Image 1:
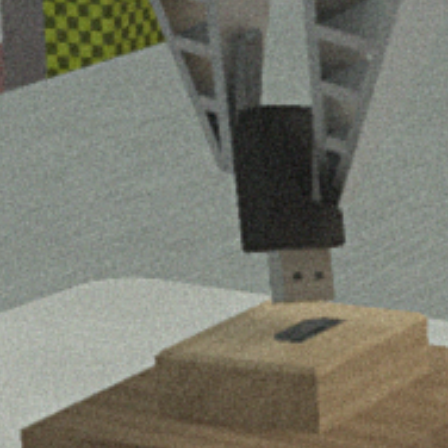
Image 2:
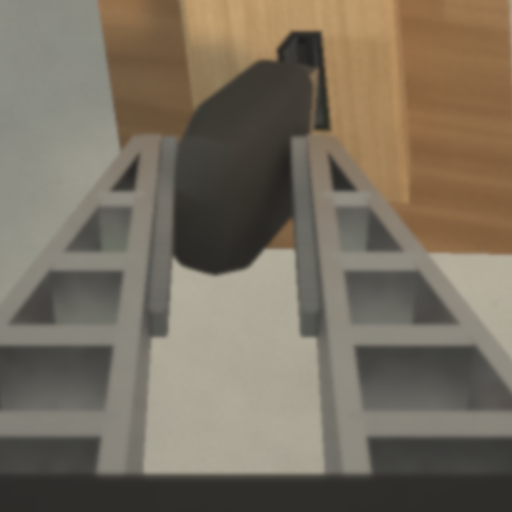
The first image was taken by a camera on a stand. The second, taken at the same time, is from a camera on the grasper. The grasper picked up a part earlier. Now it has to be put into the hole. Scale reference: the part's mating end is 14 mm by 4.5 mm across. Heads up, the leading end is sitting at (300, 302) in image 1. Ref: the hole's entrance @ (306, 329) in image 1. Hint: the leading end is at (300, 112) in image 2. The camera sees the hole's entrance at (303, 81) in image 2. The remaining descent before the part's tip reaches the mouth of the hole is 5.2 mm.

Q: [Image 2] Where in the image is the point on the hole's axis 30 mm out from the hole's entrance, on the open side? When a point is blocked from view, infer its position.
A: (273, 210)
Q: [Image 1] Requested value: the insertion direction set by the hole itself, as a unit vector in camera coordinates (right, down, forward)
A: [0.01, 0.97, 0.25]
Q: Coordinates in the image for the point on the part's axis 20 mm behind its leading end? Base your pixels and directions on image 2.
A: (246, 164)
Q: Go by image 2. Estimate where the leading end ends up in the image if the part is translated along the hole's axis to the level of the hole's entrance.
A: (304, 92)
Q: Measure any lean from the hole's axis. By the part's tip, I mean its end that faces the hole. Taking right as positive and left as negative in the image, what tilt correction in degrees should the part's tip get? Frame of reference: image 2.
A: -14.9°
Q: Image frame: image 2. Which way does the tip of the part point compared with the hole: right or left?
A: Right
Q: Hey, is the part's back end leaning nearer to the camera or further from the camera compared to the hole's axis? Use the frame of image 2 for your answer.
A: nearer
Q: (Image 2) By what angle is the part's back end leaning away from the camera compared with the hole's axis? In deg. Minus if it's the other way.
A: -9.2
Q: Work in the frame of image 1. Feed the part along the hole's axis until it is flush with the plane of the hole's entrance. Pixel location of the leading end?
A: (301, 332)
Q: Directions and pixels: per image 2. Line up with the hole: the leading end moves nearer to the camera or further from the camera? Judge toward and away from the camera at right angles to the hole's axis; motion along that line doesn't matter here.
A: nearer
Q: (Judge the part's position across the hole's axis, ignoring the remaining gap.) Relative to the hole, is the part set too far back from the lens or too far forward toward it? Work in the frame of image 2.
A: Too far back from the lens, 1.7 mm.
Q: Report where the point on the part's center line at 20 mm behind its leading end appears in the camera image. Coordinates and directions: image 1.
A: (288, 185)
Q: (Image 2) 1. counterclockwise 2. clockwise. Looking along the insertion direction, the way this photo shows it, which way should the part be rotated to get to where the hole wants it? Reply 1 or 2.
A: 1
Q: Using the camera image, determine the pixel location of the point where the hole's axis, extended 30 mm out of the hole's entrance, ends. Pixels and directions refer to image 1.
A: (300, 157)
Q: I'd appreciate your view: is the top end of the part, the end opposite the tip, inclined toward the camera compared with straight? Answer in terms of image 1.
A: No
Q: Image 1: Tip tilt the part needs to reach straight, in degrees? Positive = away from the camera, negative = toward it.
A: +17.0°
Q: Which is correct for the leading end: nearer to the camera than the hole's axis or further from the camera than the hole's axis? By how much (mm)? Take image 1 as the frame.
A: 1.6 mm nearer
